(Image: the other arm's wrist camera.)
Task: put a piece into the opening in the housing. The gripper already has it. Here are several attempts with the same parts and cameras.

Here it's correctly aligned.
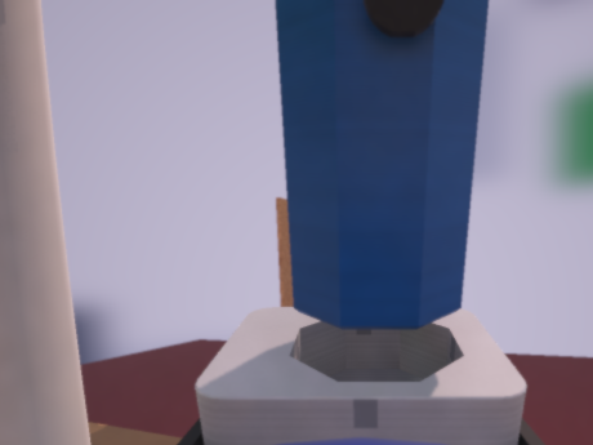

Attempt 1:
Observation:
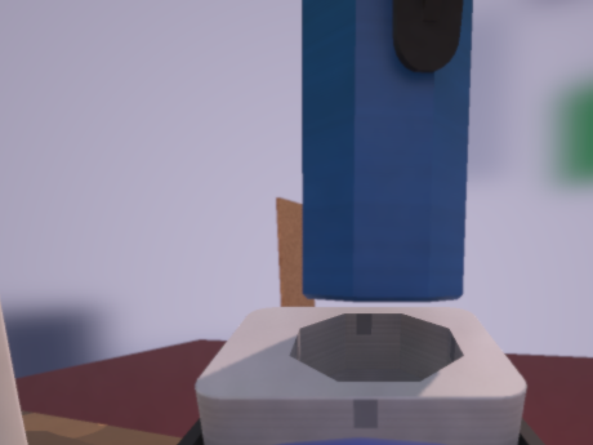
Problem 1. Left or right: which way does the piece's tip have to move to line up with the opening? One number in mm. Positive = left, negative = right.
0.9
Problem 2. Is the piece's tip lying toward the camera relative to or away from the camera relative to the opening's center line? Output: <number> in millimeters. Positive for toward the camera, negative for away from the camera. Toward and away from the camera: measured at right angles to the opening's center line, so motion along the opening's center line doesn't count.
-3.6
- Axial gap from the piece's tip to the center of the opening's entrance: 10.7 mm

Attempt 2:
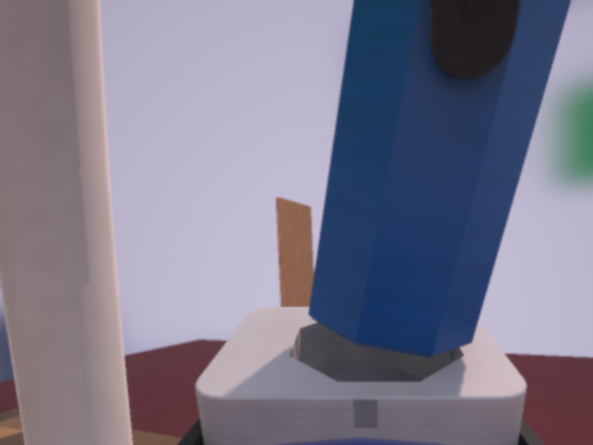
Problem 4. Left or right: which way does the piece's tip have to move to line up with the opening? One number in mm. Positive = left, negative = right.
3.1
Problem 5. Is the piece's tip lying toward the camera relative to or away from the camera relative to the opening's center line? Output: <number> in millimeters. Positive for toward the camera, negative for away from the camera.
1.2
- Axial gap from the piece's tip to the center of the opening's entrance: 5.9 mm

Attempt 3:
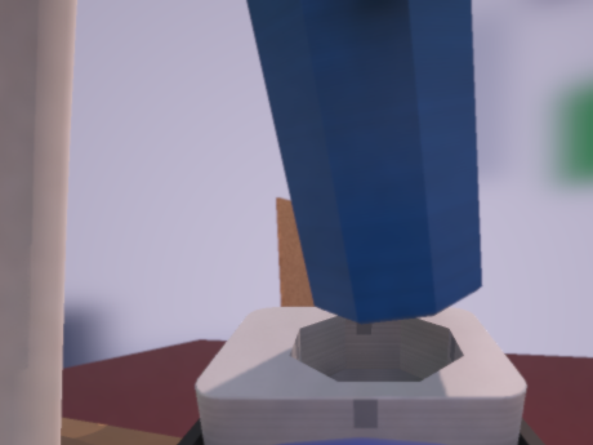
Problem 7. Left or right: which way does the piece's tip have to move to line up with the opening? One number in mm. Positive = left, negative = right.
4.9
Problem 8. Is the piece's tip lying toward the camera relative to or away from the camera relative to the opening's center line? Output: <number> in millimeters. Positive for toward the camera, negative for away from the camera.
-0.7
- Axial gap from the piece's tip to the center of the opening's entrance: 14.0 mm

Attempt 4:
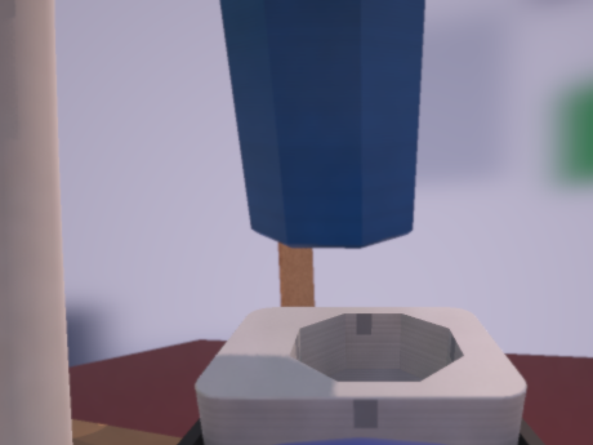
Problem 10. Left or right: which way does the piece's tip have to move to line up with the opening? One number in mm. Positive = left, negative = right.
-10.3
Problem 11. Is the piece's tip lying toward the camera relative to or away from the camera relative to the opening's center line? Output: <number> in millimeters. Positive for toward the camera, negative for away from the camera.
-9.0
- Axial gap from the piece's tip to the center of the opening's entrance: 28.3 mm

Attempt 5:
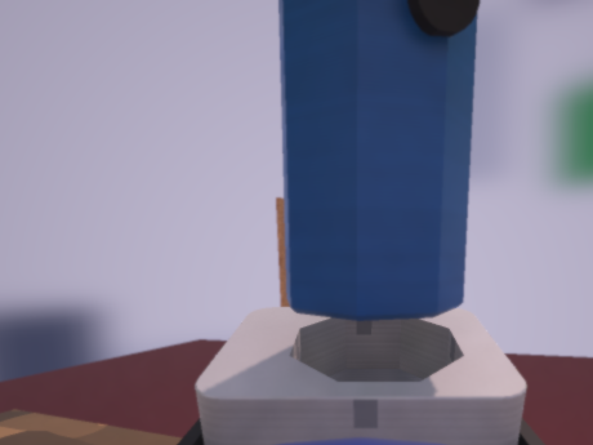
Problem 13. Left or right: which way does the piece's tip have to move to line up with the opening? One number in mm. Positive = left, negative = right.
-1.0
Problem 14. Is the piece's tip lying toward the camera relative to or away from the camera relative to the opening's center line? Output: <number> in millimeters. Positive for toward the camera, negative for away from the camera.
6.0
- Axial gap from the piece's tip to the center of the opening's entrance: 11.9 mm
